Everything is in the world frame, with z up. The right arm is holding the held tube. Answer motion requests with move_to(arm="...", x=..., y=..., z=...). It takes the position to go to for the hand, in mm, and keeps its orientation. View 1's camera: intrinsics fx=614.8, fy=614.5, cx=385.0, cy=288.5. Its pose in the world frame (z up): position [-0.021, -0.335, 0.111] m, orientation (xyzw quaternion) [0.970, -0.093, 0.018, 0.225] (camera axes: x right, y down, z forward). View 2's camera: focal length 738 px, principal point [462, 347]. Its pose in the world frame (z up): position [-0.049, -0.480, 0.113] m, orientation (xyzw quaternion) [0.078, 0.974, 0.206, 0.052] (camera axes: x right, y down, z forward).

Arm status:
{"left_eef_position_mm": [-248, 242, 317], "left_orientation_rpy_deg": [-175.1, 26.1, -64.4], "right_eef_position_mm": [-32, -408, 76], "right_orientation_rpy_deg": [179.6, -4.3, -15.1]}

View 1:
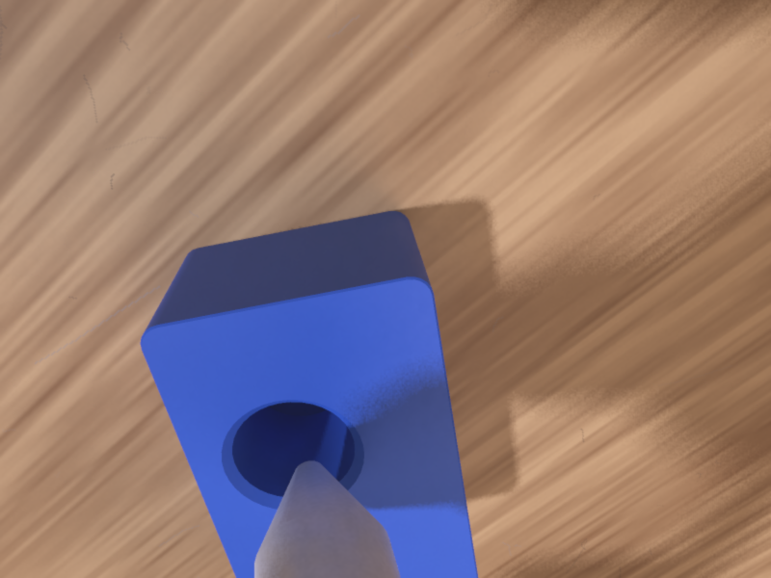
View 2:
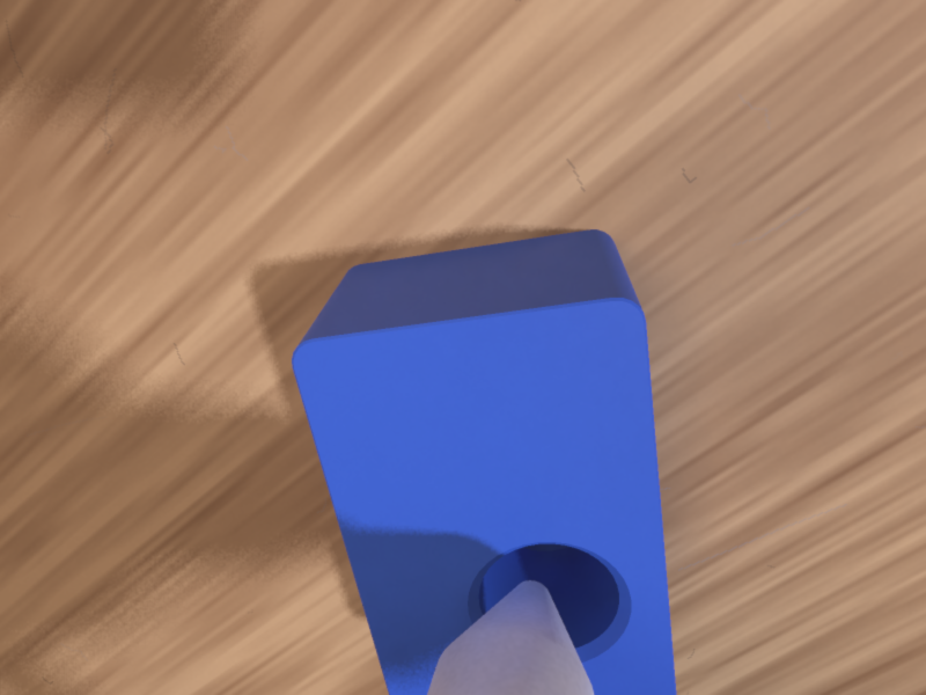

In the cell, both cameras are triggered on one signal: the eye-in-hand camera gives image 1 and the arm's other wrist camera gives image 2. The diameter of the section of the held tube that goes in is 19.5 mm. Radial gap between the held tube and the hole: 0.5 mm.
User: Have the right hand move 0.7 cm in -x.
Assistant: move_to(arm="right", x=-39, y=-408, z=76)

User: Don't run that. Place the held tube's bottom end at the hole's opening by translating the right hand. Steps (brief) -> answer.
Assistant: Now at [-32, -408, 76]
Move by [-2, 3, -1]
x: -32 - 2 = -34
y: -408 + 3 = -405
z: 76 - 1 = 75
So: move_to(arm="right", x=-34, y=-405, z=75)
